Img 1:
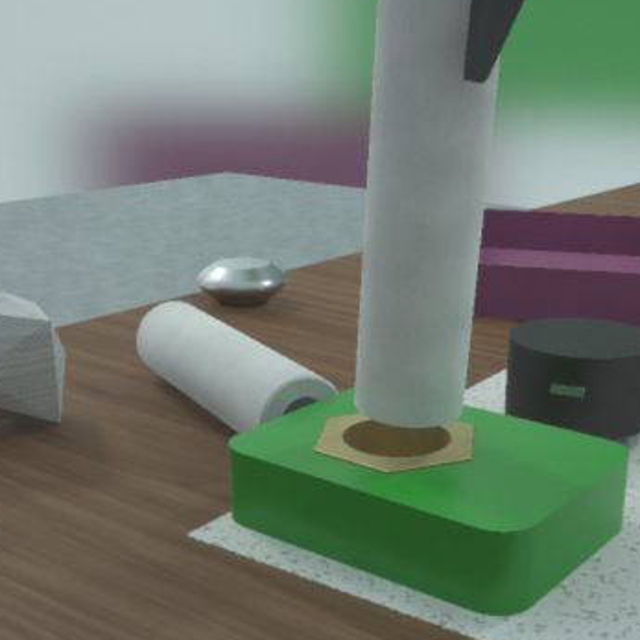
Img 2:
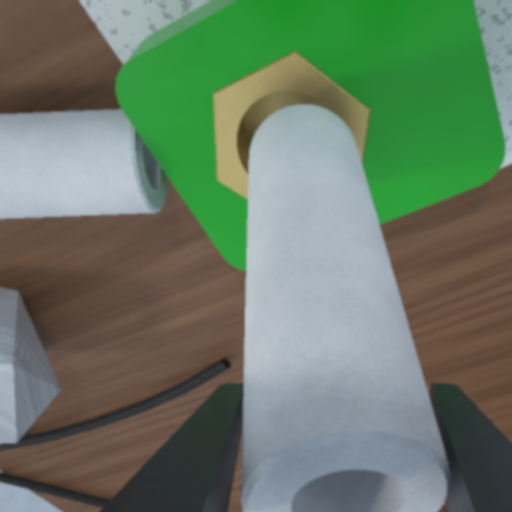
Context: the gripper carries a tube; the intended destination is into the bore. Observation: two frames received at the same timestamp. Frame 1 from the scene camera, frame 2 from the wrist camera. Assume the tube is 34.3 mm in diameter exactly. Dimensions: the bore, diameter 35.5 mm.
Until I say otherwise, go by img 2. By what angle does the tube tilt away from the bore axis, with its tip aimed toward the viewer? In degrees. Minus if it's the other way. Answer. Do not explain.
-1
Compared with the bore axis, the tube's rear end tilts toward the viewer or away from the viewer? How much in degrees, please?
1° toward
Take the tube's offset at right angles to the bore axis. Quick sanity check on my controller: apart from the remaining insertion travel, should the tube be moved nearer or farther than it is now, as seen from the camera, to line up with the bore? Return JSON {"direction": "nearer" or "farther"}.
{"direction": "farther"}
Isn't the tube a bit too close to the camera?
Yes
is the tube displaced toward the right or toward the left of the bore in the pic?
toward the right
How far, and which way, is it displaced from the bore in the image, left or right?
4.9 mm right
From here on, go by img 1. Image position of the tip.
(408,404)
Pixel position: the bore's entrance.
(396,436)
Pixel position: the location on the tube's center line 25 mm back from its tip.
(414,330)
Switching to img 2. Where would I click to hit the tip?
(304,161)
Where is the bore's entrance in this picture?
(290,147)
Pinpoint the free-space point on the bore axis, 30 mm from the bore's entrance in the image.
(284,191)
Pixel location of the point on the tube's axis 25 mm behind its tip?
(309,200)
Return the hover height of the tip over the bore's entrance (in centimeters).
1.25
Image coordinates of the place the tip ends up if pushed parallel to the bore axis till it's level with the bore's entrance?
(305,144)
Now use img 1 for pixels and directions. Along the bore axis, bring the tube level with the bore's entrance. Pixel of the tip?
(407,441)
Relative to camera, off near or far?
Near
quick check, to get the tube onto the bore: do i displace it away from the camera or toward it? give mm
away from the camera, 3.9 mm
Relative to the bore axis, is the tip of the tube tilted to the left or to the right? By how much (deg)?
3° left
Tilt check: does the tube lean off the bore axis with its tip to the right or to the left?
Left
